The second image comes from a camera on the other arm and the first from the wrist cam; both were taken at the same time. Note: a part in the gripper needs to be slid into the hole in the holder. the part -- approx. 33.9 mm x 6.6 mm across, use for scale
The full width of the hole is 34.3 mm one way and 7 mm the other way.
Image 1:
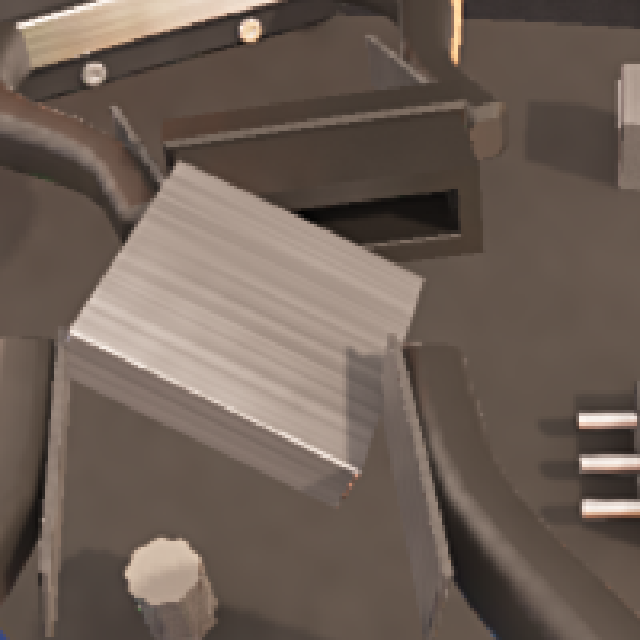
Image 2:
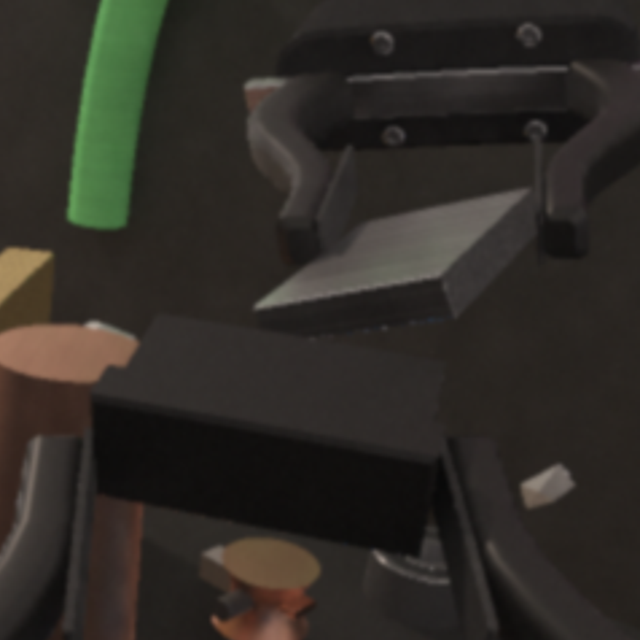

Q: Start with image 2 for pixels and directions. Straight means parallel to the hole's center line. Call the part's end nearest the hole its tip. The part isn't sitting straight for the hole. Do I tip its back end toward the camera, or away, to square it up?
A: Away
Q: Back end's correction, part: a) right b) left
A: b
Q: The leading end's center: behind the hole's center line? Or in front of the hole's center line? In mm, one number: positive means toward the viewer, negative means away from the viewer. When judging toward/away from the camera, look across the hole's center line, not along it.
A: 7
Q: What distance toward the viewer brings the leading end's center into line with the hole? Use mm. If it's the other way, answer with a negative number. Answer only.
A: -7
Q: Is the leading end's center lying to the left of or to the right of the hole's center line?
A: right
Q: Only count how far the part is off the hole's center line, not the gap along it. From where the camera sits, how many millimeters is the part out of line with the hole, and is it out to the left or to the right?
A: 4 mm, to the right
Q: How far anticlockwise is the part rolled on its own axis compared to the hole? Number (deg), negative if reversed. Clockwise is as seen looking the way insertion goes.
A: -28
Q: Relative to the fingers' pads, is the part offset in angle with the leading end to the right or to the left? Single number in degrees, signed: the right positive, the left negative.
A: -20
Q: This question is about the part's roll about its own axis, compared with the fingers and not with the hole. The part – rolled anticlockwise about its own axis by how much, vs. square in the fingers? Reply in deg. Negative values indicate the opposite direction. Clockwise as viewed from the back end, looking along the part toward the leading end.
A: -16
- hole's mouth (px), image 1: (332, 228)
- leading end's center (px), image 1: (293, 237)
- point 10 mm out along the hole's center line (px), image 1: (339, 269)
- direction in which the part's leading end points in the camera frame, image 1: [0.36, -0.65, 0.67]
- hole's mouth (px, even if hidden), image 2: (296, 377)
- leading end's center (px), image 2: (349, 312)
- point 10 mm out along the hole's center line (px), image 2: (310, 341)
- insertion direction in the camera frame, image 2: [-0.29, 0.61, -0.74]
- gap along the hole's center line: 10 mm
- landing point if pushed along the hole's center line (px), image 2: (336, 348)
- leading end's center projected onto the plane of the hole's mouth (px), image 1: (287, 196)
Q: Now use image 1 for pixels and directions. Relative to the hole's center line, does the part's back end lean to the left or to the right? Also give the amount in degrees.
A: left, 19°
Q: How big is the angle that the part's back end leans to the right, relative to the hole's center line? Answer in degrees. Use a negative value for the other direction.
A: -19
